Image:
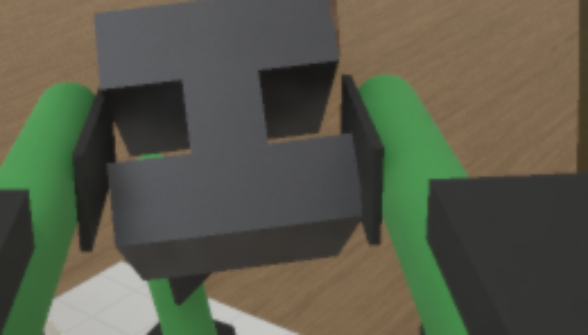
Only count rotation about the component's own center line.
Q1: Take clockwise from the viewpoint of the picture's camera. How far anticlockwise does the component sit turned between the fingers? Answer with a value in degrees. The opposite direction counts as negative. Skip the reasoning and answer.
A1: 6
